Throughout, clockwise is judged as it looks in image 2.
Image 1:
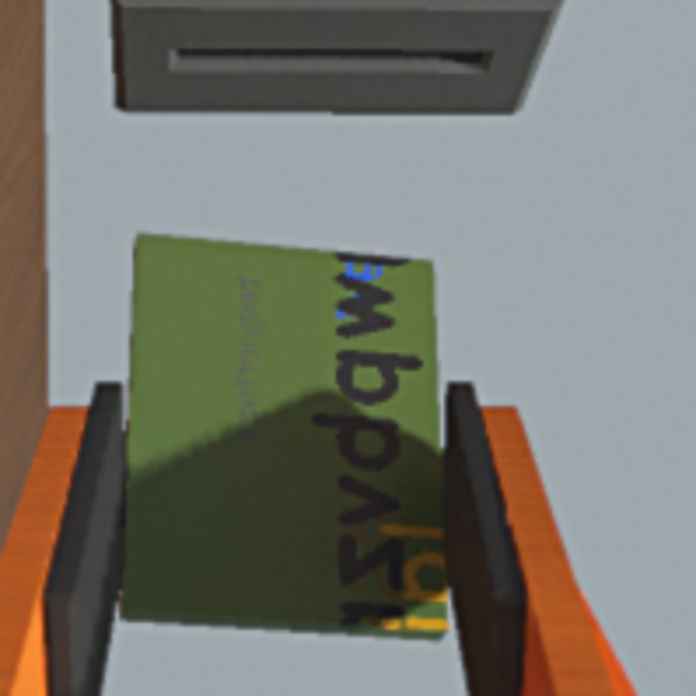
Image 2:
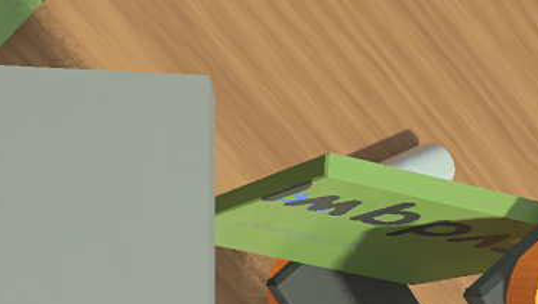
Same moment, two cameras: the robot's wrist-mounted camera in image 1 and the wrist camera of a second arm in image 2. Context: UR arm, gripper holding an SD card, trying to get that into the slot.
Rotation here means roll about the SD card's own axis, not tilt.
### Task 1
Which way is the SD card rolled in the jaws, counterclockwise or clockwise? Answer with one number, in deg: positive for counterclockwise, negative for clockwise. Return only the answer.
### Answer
10
